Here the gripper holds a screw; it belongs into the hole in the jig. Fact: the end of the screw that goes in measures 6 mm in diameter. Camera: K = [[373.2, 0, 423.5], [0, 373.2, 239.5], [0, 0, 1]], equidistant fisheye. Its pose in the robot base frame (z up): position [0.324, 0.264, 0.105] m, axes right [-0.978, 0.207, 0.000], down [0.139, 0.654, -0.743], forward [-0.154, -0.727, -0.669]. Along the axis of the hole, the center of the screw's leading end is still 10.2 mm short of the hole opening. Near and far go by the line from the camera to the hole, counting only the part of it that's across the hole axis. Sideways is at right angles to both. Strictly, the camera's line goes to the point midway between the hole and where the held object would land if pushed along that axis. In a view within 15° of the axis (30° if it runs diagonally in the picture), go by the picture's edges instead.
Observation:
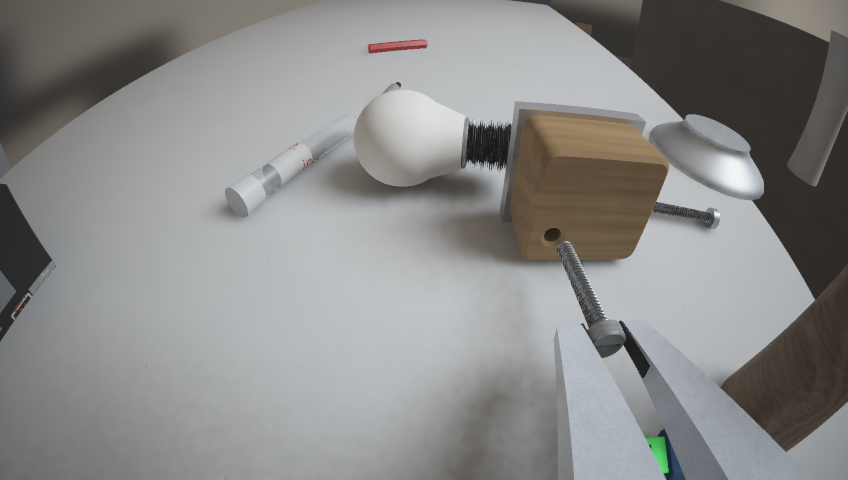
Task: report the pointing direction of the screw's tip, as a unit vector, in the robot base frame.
[-0.21, -0.97, -0.11]

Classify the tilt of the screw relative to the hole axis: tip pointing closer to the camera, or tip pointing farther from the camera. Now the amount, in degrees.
6° farther

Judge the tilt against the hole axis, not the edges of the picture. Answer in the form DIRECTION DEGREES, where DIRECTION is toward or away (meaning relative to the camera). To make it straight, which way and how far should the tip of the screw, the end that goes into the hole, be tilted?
toward 6

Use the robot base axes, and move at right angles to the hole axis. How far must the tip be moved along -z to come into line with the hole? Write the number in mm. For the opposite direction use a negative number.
4

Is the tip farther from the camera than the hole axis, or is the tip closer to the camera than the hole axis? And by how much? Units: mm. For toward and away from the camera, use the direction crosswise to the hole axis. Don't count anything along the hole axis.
4 mm closer

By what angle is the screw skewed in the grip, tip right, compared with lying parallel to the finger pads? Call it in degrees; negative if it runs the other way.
0

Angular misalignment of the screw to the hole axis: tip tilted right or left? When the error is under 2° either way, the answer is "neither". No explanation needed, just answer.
Left

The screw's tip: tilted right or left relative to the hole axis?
Left

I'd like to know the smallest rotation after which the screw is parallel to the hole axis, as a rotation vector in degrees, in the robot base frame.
[-6, 1, 0]
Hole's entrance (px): [553, 237]
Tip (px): [564, 247]
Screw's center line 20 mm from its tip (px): [581, 286]
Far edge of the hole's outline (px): [555, 243]
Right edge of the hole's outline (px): [561, 233]
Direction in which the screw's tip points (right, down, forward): [0.01, -0.58, 0.81]
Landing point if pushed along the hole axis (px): [556, 228]
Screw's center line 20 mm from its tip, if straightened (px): [580, 291]
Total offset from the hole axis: 4 mm
